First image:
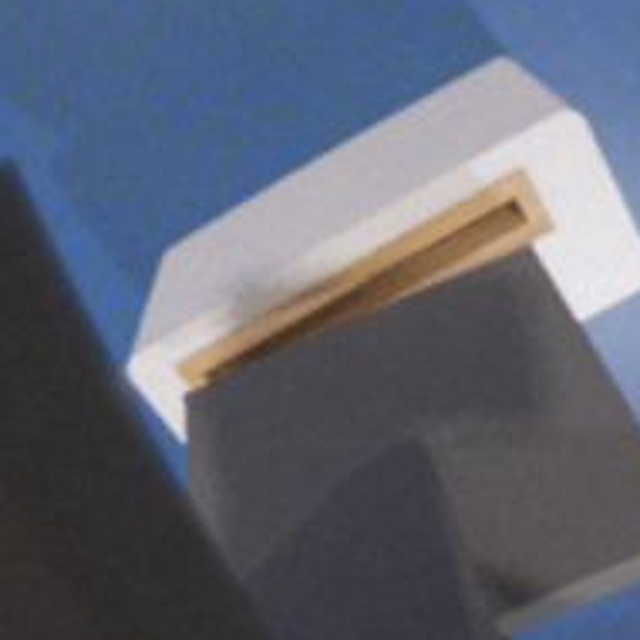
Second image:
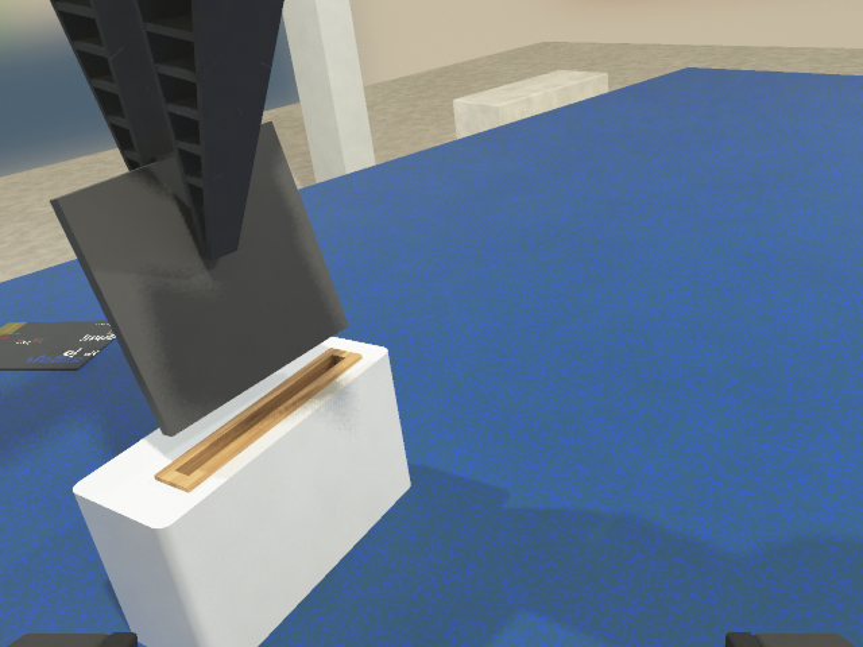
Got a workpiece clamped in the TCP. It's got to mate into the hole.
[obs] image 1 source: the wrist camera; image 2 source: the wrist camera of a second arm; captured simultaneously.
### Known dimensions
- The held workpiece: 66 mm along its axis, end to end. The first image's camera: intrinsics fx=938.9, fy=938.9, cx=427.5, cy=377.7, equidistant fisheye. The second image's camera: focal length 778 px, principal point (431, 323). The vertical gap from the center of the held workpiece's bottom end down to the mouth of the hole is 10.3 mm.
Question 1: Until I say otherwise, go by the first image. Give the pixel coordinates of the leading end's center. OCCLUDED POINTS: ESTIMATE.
(358, 327)
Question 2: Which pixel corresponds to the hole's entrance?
(361, 299)
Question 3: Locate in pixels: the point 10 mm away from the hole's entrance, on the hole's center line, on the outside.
(365, 323)
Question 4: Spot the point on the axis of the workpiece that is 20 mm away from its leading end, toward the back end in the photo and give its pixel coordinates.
(381, 403)
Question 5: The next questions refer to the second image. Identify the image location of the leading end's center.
(263, 376)
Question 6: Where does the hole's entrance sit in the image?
(268, 408)
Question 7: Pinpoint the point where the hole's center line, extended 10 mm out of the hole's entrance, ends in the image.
(260, 379)
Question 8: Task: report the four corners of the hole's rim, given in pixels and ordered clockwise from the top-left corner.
(174, 470), (332, 354), (345, 357), (188, 476)
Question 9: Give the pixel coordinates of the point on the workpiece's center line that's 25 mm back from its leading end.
(230, 297)
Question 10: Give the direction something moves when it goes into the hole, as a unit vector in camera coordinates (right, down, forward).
[0.13, 0.89, 0.44]
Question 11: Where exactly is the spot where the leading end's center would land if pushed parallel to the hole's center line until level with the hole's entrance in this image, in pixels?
(271, 406)
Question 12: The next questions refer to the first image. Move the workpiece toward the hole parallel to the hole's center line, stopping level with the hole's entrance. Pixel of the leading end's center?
(354, 302)
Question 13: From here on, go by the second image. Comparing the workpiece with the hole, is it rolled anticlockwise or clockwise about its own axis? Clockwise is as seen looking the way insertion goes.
Clockwise
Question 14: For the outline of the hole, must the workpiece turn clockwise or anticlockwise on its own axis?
Anticlockwise
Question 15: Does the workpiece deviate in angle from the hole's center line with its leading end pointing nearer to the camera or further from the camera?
Nearer
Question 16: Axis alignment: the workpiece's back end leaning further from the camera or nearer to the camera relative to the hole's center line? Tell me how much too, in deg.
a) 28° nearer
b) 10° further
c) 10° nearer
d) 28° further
b
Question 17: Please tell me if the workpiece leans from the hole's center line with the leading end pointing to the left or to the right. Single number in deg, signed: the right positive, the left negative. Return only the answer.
8
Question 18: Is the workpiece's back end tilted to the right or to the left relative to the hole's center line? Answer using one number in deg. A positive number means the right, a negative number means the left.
-8
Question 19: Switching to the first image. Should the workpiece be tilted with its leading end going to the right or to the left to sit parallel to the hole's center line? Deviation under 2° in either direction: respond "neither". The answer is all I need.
Right
